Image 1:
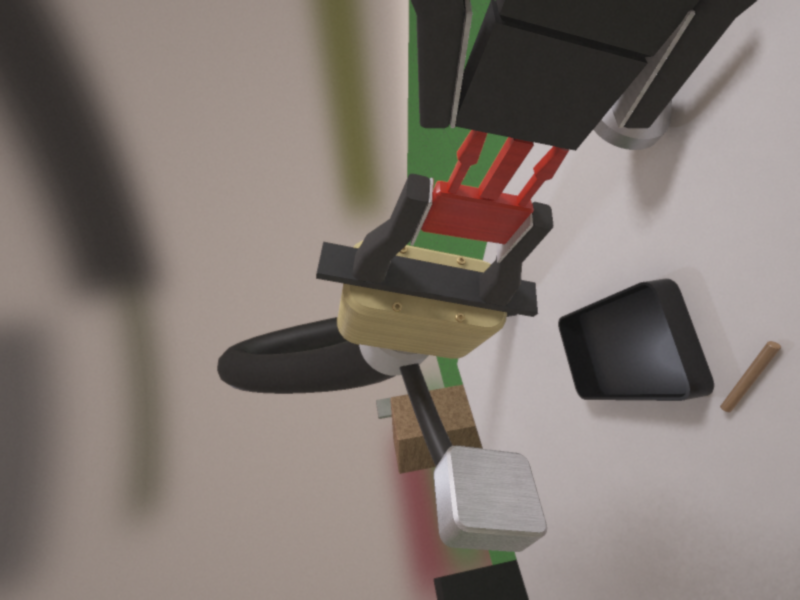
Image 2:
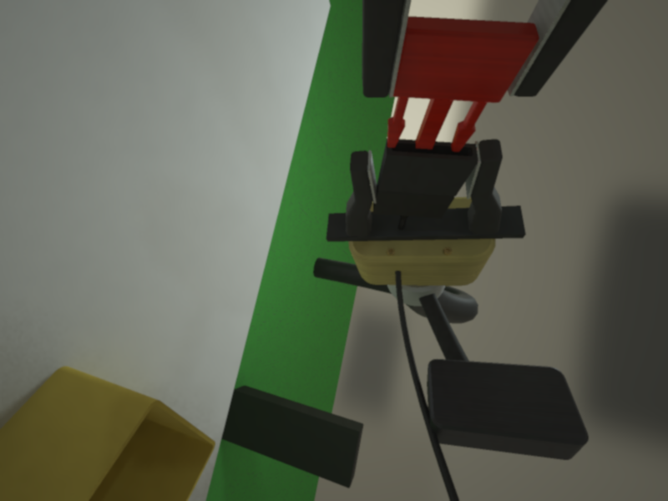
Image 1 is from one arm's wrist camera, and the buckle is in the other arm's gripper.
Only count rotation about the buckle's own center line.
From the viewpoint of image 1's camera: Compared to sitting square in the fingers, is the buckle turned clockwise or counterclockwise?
Counterclockwise
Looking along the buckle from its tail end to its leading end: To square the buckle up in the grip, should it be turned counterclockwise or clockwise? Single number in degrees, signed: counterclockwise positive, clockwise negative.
4
